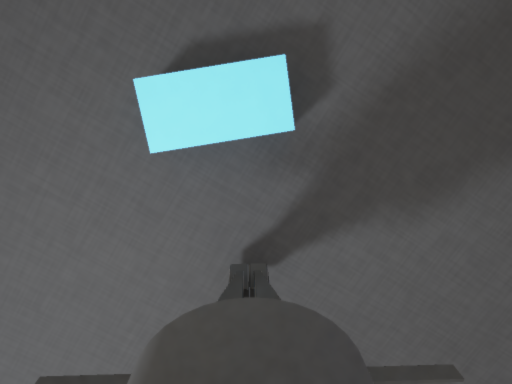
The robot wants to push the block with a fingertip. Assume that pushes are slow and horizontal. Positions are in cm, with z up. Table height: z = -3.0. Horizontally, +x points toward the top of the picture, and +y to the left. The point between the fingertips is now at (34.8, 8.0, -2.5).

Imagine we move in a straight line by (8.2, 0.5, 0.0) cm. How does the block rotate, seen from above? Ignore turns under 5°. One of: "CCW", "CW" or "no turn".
CCW

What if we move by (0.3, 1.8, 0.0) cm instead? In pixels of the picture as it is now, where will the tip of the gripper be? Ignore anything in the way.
(212, 266)

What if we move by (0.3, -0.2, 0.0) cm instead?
(253, 264)
